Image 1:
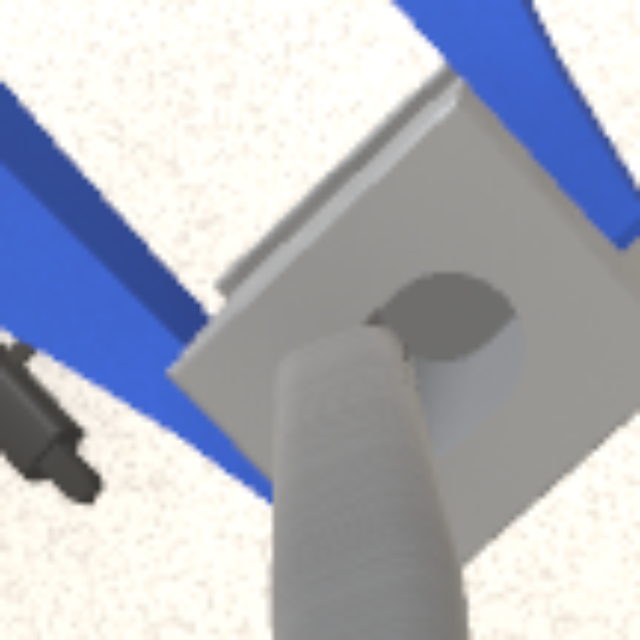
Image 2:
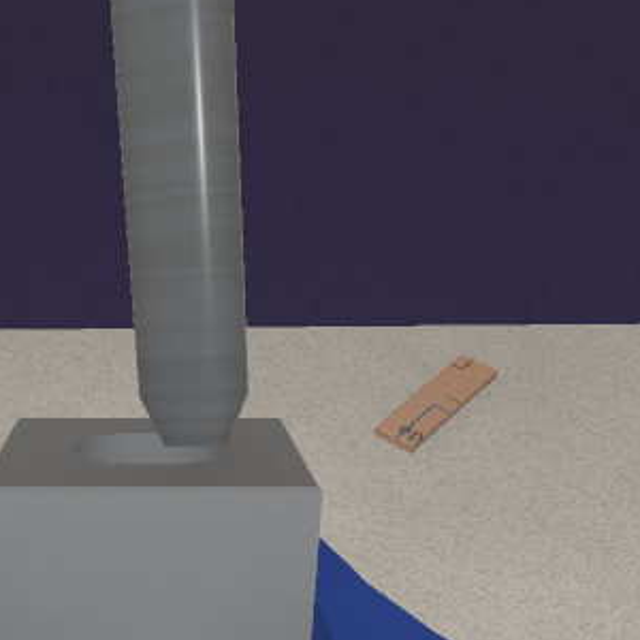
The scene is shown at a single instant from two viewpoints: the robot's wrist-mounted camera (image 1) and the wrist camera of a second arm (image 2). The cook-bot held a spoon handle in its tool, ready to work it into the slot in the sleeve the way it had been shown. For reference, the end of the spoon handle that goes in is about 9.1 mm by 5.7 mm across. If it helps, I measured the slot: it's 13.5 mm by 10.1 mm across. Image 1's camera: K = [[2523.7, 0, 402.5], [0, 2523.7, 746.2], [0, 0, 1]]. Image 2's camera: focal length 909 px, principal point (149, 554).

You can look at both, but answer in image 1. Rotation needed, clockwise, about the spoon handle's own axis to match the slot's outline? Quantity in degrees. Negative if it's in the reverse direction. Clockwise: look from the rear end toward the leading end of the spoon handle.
-23.0

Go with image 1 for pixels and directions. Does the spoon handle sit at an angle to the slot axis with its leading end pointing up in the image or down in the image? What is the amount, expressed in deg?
Up, 1.5 deg

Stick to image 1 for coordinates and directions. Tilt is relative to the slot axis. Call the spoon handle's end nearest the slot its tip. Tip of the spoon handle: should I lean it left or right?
Right.

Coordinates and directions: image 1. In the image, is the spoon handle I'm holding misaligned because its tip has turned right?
No

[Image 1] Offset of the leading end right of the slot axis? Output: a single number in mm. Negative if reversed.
-5.7

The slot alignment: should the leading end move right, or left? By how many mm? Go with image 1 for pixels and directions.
Right, 5.7 mm
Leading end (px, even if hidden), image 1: (340, 365)
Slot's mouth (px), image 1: (429, 367)
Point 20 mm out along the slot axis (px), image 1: (407, 433)
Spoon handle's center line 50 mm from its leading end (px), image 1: (367, 595)
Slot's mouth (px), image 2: (149, 447)
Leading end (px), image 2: (196, 443)
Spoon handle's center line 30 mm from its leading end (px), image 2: (173, 39)
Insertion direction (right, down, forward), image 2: [0.00, 0.93, 0.38]
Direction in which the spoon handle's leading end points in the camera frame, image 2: [0.07, 0.96, 0.28]
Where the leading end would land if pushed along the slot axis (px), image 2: (195, 461)
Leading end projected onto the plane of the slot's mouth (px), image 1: (342, 360)

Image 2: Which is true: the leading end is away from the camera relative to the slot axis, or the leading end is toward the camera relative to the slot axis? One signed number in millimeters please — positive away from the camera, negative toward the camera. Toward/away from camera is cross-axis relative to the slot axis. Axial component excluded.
-4.1

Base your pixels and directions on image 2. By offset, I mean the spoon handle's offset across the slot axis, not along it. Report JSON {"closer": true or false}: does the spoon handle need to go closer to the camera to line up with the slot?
{"closer": false}
